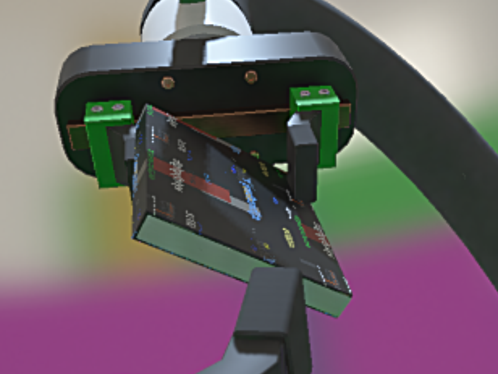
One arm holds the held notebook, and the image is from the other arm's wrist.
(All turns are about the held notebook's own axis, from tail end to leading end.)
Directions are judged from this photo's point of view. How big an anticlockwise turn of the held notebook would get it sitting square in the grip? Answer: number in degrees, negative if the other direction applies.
32
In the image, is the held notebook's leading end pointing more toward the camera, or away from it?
Toward
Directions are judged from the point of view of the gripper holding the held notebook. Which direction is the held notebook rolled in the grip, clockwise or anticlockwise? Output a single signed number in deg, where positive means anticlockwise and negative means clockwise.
32
